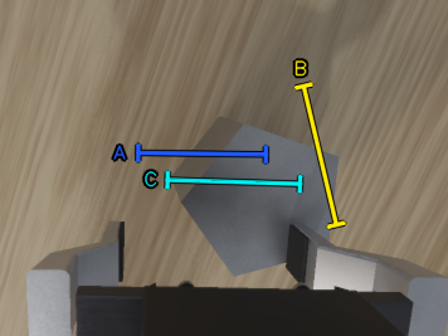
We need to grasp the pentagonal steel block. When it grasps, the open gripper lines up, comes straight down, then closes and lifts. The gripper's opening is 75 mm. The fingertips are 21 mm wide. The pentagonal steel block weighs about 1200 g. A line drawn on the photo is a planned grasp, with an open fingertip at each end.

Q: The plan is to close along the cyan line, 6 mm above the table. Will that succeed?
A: Yes.
